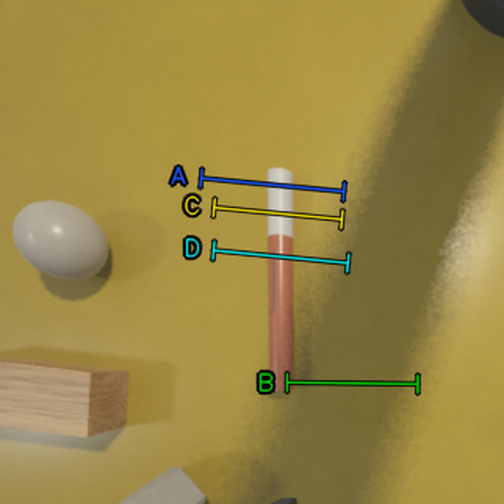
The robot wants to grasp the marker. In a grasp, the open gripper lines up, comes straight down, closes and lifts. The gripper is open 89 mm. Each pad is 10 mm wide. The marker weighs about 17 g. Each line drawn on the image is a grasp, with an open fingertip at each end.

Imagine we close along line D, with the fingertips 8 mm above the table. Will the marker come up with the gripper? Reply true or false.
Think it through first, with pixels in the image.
Open fingertips: (213, 250) and (347, 263)
Way in: clear.
The fingers overlap it by 8 mm from their tips.
Width at the pads: 16 mm
Once gripped, the pads press on it head-on.
Weight: about 17 g
Center of mass: (280, 284), 18 mm horizontally from the middle of where it's gripped
The pads can hold that.
Answer: true
